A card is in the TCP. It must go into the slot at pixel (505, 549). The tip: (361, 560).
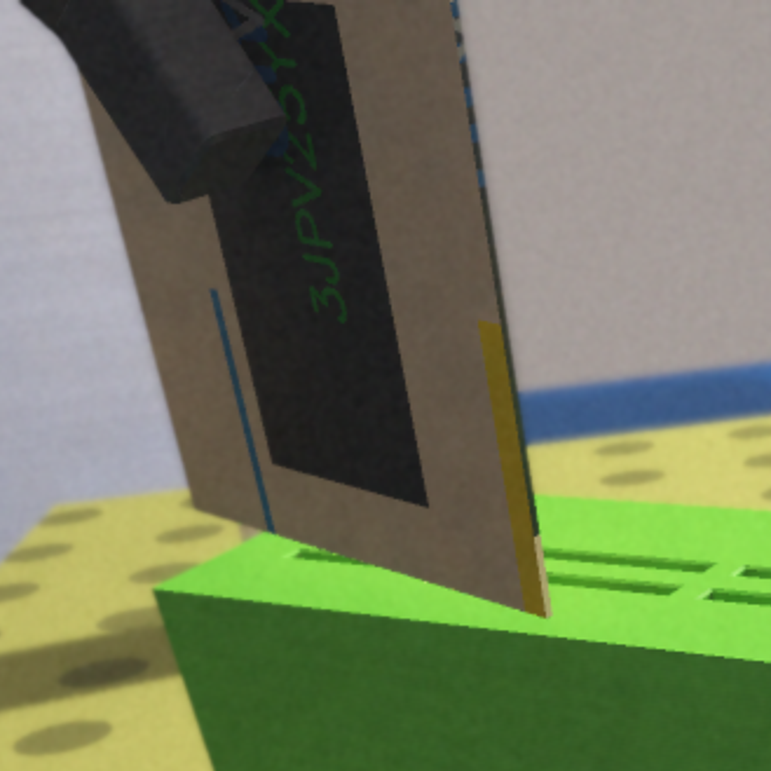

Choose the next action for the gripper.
Tilt the card's back end 3° to the left and 6° further from the camera, pivoting on its tip. Turn it 5° anticlockwise, as seen from its back end. Move the card 15.2 mm to the right and 6.4 mm further from the camera. Then slide it straight in.
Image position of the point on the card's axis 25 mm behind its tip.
(311, 328)
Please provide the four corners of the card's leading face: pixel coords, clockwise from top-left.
(202, 513), (208, 510), (542, 613), (536, 617)
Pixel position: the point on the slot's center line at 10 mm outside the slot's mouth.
(485, 462)
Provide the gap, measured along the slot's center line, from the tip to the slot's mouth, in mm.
4.4
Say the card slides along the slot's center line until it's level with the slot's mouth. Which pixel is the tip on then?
(372, 599)
